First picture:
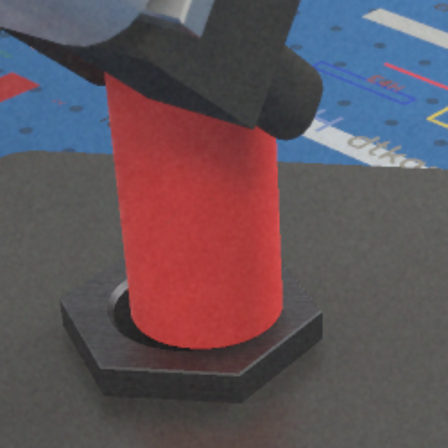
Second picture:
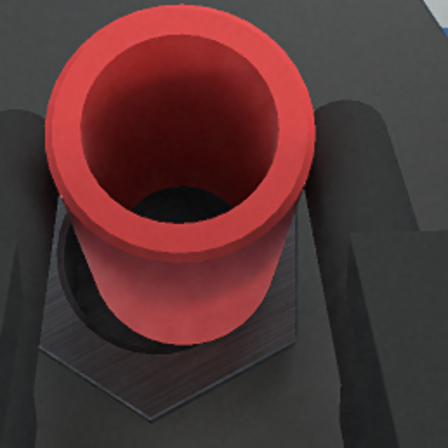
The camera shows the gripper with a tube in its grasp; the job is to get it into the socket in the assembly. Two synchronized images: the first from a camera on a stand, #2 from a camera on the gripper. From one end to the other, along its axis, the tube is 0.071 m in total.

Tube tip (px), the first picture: (206, 305)
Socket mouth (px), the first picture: (190, 303)
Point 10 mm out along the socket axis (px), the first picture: (187, 263)
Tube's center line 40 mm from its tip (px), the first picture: (193, 132)
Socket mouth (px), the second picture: (156, 252)
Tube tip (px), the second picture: (182, 251)
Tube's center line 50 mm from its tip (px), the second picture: (180, 173)
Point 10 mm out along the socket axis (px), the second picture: (155, 240)
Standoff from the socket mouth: 1.3 mm
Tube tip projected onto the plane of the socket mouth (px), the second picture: (182, 252)
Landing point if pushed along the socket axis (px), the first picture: (207, 310)
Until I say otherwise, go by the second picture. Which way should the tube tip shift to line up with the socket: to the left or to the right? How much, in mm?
Left, 4.5 mm
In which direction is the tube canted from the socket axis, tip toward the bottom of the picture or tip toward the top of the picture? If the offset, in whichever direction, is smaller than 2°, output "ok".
ok
